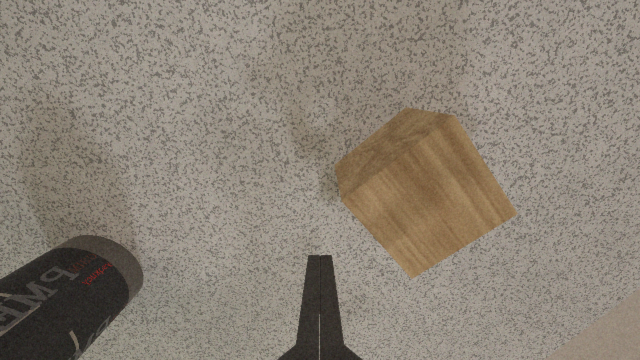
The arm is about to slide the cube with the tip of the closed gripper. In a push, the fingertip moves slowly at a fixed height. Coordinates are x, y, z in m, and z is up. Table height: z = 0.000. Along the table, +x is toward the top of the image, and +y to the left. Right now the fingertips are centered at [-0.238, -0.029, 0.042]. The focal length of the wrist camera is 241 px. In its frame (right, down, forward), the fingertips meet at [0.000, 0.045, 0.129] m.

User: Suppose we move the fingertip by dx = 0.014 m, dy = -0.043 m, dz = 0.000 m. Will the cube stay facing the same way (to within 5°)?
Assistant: No

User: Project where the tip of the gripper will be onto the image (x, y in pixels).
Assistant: [403, 242]

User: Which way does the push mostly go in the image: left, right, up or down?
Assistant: right

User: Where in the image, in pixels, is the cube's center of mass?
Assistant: [408, 184]

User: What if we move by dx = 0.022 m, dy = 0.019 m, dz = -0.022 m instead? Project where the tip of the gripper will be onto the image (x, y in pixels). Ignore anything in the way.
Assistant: [287, 209]
